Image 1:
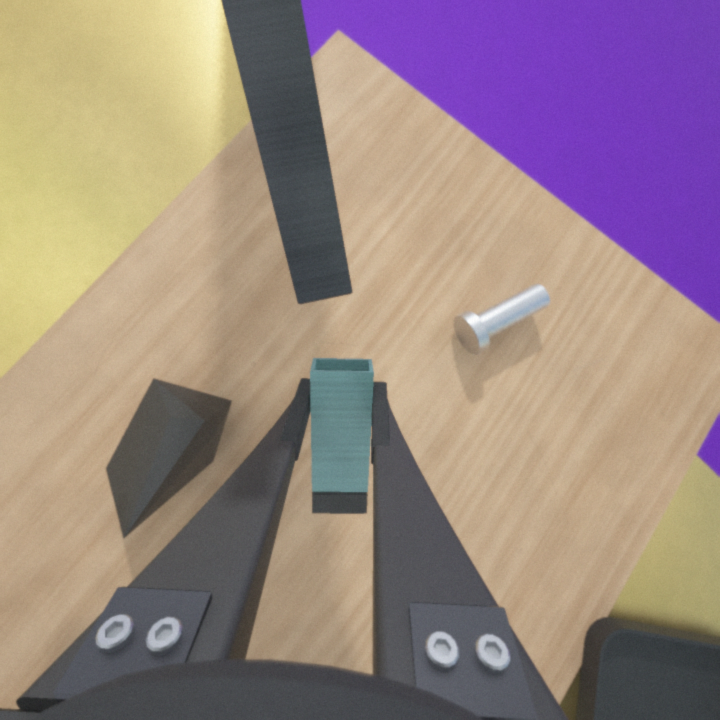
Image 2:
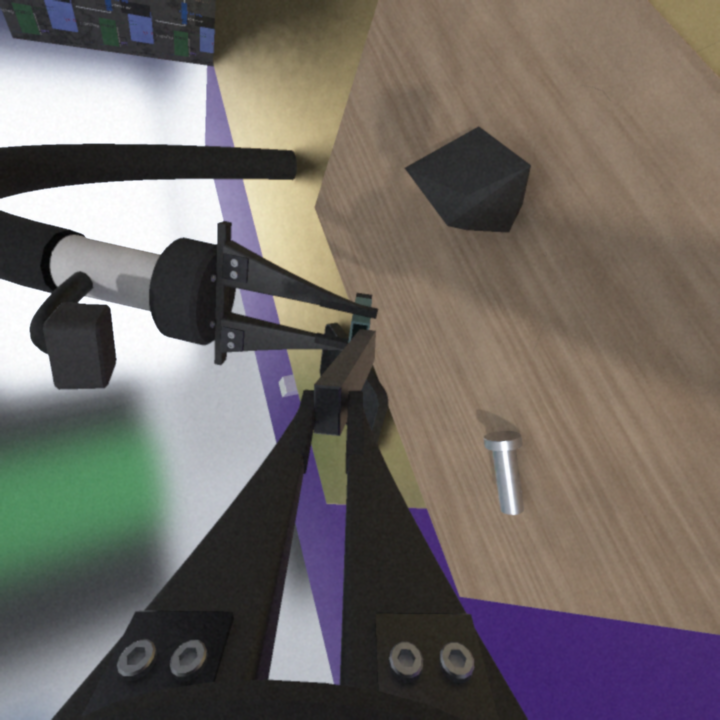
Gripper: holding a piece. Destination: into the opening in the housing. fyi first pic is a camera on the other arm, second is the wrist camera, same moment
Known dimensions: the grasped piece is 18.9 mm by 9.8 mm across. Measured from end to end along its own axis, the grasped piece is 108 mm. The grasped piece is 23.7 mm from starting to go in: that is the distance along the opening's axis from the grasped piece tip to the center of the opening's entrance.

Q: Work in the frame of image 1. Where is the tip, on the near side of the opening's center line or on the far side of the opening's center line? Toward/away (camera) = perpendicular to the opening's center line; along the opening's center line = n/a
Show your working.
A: Image 1: tip at [324, 295], opening at [342, 364]
Image 2: tip at [367, 344], opening at [358, 337]
Let g be the gap along the axis, d the offset away from image 1's camera, and s the offset to the right in image 1
s ≈ -6.4 mm
In image 1 it looks 24.2 mm out along the axis: 0.92 g + 0.38 d + 0.01 s = 24.2
In image 2 it looks 5.9 mm across the axis (right is positive): 1.0 d + 0.01 s = 5.9
Solving: g = 23.9 mm, d = 6.0 mm
Answer: Far side

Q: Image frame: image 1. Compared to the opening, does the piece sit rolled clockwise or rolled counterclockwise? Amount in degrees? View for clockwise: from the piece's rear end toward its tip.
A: Counterclockwise, 7 deg

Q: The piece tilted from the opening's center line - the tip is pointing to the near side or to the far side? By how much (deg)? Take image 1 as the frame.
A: Far side, 7 deg

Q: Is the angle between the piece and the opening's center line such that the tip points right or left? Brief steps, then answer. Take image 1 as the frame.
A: Tip at [324, 295]
50 mm back along its center line: [289, 132]
If it were straight, that would be at [324, 131]
The difference has a component of 33.8 px left
At about 3.42 px/mm, that's 33.8 / 3.42 = 9.9 mm
Its rear end leans asin(9.9 / 50) = 11° that way, so its tip points right
Answer: Right
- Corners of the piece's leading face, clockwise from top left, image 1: [299, 296], [347, 286], [350, 294], [300, 304]
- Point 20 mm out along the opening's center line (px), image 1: [343, 310]
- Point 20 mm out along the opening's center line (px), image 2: [357, 350]
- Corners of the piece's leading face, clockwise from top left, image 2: [361, 330], [374, 331], [373, 359], [360, 358]
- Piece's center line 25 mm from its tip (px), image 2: [361, 354]
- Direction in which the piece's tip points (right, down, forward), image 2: [0.15, -0.26, 0.95]
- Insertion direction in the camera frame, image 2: [0.05, -0.46, 0.89]
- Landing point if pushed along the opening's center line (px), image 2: [368, 329]
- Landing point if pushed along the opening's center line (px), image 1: [324, 358]

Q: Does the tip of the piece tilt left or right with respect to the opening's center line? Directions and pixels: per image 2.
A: Right

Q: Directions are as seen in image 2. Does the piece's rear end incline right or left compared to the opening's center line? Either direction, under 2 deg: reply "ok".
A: Left
